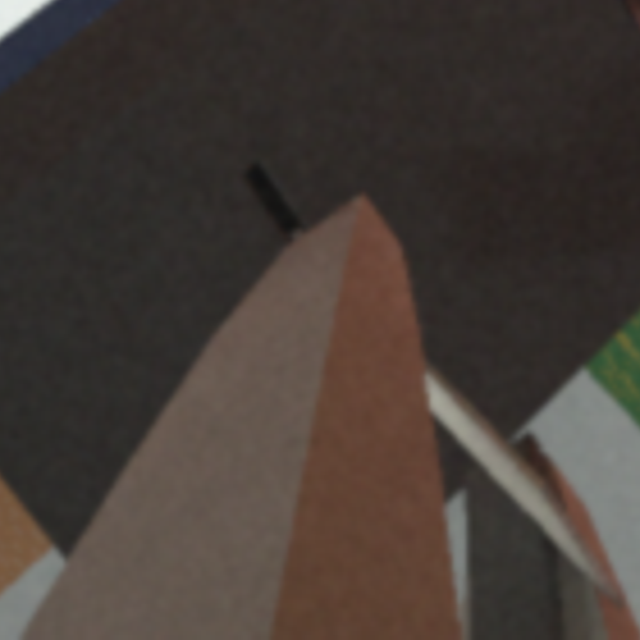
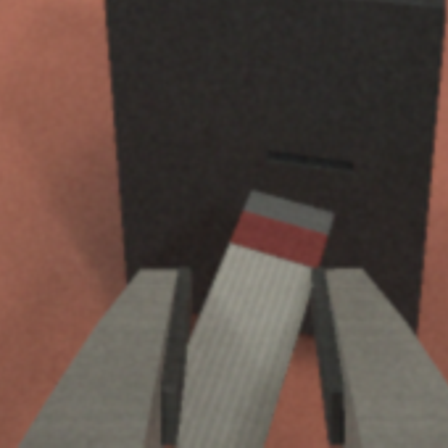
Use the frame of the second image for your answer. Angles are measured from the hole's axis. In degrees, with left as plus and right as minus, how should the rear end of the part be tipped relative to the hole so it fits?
-8°
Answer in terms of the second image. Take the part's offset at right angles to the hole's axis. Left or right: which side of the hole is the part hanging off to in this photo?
left
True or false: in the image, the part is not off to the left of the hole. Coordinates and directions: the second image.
False
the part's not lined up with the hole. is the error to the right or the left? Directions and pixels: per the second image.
to the left
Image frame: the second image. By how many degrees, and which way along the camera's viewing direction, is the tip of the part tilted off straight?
6° toward the camera
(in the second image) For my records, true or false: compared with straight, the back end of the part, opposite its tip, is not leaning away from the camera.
False
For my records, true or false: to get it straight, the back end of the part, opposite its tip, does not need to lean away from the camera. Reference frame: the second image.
True
